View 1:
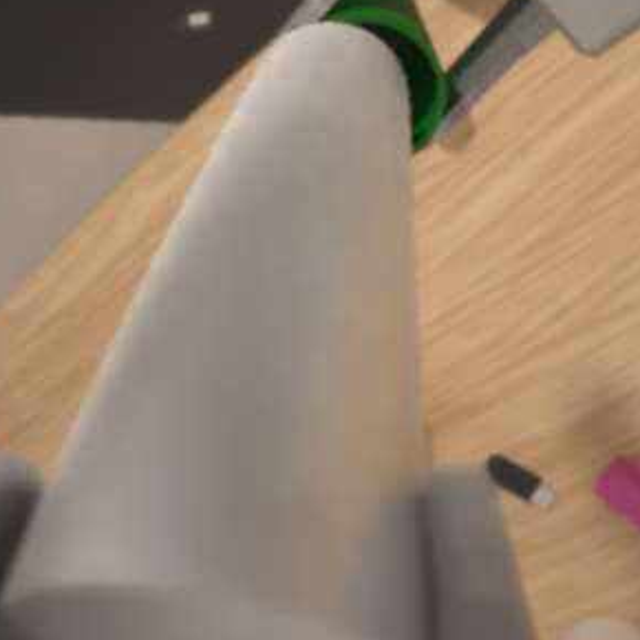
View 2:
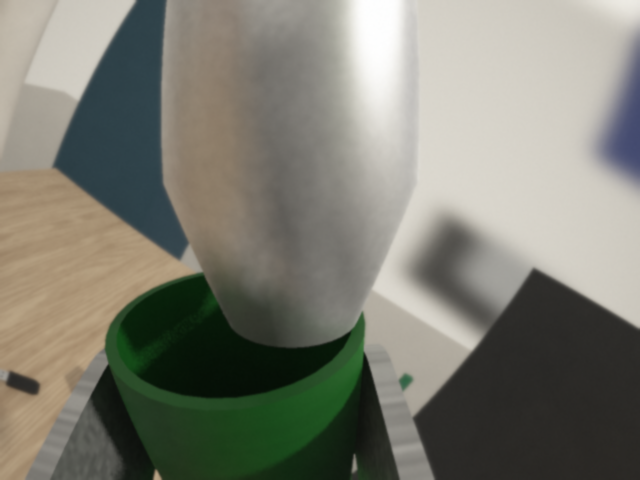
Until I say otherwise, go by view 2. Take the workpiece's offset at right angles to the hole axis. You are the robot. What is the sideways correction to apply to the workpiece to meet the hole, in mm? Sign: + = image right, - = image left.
-7.5 mm

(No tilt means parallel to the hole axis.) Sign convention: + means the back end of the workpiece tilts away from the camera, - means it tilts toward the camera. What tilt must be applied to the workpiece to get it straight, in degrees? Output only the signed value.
-3
